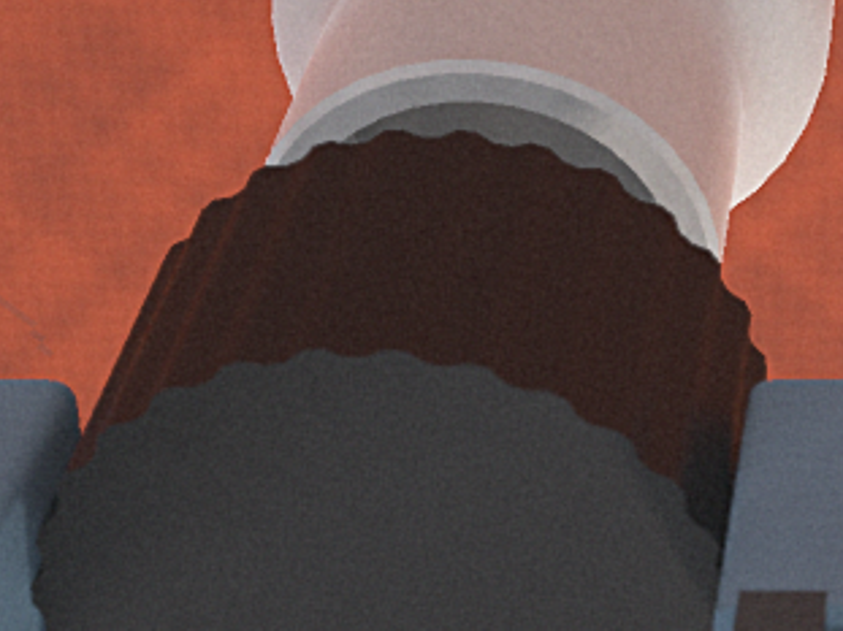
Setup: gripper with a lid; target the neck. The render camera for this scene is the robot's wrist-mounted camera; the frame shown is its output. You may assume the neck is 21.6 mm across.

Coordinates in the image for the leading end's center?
[455, 388]
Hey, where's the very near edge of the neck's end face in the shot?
[534, 82]
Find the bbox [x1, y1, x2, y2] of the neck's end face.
[255, 74, 708, 436]
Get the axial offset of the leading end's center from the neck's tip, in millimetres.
8.4 mm
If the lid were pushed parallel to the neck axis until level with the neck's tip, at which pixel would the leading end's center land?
[491, 262]
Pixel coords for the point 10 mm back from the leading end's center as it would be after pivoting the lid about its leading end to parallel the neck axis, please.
[406, 560]
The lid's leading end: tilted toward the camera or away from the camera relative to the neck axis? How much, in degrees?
0°
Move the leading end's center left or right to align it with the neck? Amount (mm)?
Left, 0.4 mm
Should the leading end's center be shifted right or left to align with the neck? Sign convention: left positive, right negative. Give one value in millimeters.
+0.4
